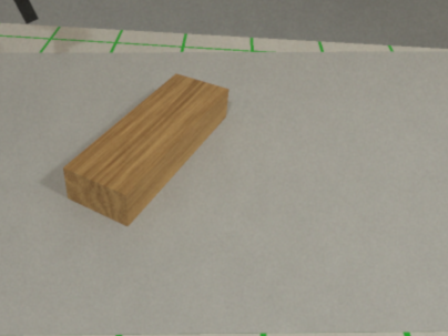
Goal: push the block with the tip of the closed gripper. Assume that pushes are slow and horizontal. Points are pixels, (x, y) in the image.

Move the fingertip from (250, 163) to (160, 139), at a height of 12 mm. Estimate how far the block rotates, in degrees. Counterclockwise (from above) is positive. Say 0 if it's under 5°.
0

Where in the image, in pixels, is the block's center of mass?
(155, 138)

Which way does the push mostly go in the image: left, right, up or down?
left
